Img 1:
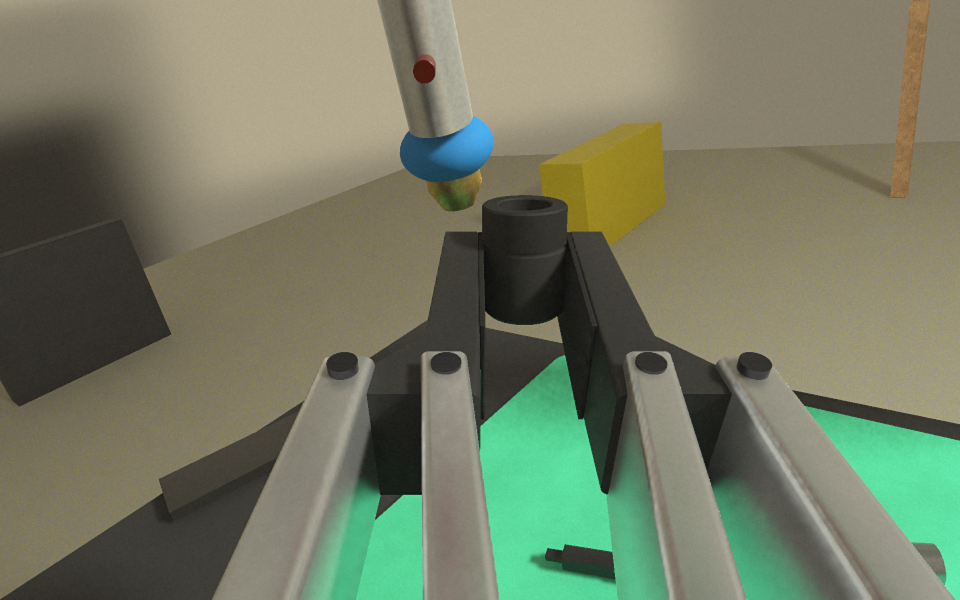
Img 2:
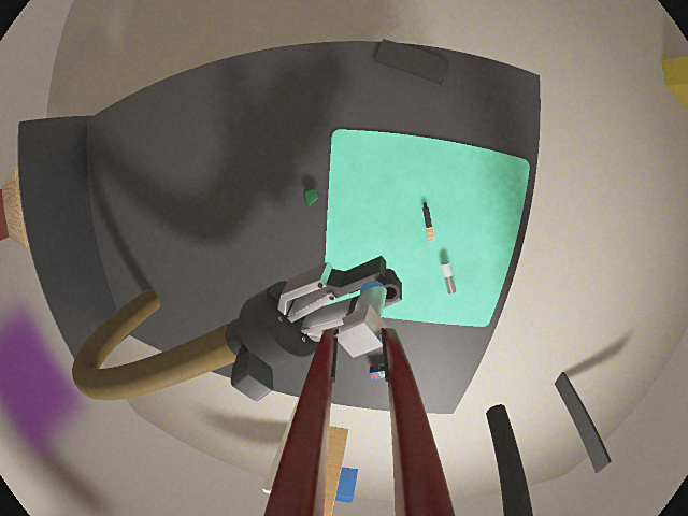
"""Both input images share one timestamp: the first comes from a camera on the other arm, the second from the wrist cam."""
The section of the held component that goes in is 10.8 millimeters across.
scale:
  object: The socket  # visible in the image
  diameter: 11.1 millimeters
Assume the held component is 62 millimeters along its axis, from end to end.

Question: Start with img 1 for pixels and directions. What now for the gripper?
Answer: Tilt the held component's rear end 10 deg right and 8 deg farther from the camera, pivoting on its tip. Move the held component 13.3 mm right and 4.0 mm farther from the camera. Then slide it straight in.
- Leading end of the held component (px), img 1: [459, 204]
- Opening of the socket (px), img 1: [524, 203]
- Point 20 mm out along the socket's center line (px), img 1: [526, 102]
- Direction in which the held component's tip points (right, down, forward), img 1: [0.19, 0.85, 0.48]
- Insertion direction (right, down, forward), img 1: [0.02, 0.93, 0.37]
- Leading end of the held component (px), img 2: [375, 284]
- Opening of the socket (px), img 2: [389, 293]
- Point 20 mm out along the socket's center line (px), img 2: [392, 310]
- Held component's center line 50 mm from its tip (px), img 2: [362, 326]
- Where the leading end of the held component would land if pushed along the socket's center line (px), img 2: [375, 283]
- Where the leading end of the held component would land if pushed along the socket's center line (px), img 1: [459, 208]
